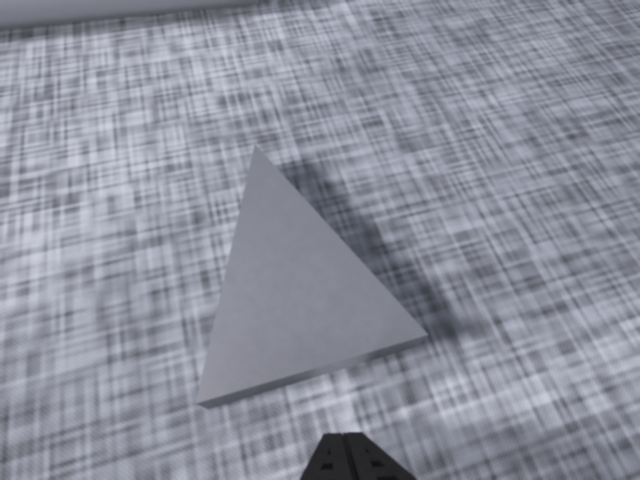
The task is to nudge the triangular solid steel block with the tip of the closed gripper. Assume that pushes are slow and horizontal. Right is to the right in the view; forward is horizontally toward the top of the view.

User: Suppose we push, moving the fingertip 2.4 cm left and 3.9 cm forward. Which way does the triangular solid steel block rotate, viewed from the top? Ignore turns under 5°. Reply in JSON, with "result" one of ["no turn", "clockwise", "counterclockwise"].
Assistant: {"result": "clockwise"}

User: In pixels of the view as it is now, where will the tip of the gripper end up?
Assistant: (261, 305)

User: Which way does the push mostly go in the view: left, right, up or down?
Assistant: up

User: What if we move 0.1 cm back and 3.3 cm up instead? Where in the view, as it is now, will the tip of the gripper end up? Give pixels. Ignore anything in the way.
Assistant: (358, 459)

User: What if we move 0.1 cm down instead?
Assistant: (343, 451)
